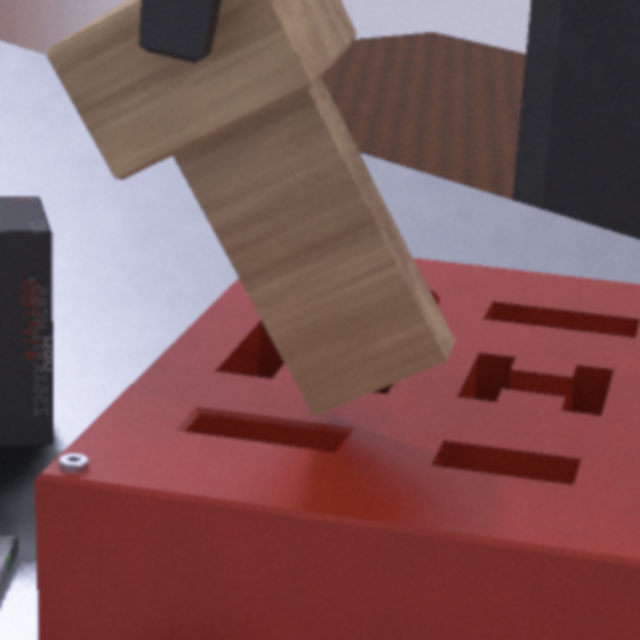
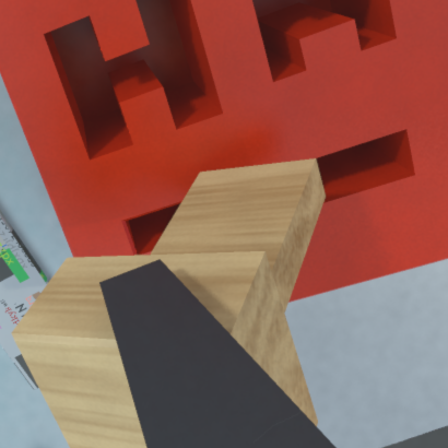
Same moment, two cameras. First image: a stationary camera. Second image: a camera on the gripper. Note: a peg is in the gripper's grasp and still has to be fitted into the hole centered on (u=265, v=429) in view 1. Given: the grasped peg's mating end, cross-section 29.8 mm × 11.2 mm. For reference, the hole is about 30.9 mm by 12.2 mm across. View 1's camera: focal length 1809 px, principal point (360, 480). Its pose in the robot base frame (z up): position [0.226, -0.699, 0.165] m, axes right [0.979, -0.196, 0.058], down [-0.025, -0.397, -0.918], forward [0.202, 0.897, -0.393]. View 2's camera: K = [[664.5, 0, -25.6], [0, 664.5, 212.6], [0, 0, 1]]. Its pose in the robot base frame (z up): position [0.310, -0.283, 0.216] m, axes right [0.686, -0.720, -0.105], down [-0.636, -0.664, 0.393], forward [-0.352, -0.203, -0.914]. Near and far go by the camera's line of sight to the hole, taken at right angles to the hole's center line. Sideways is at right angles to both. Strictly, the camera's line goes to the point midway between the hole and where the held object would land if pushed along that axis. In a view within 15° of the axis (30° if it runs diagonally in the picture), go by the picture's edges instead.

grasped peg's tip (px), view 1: (384, 378)
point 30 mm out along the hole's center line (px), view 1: (271, 284)
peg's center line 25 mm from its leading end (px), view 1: (326, 268)
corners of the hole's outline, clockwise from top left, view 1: (199, 408), (347, 428), (333, 450), (181, 429)
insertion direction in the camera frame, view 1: [-0.06, 0.92, 0.39]
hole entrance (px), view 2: (183, 223)
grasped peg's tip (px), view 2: (260, 183)
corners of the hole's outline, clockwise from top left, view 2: (125, 222), (230, 188), (241, 225), (138, 257)
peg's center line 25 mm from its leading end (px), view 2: (234, 237)
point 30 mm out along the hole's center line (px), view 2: (204, 272)
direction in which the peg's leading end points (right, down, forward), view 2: [0.53, -0.55, 0.65]
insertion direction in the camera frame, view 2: [0.10, -0.39, 0.91]
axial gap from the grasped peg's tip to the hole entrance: 10.3 mm
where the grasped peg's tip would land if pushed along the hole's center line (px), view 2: (249, 170)
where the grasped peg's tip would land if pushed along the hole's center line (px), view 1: (381, 426)
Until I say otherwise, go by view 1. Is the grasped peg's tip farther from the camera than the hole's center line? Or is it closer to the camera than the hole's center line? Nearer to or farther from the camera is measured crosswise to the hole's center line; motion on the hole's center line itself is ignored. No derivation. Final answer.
farther
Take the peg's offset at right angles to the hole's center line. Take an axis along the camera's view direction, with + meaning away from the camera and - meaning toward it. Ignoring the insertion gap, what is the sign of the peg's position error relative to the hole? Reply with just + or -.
+
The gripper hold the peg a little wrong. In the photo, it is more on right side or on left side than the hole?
Right side
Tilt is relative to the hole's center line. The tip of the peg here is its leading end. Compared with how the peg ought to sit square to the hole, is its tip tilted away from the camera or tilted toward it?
Toward it
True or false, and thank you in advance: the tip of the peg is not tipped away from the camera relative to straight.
True
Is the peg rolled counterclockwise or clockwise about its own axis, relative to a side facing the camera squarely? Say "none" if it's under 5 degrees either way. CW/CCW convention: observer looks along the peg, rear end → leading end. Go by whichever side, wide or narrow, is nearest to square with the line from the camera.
clockwise
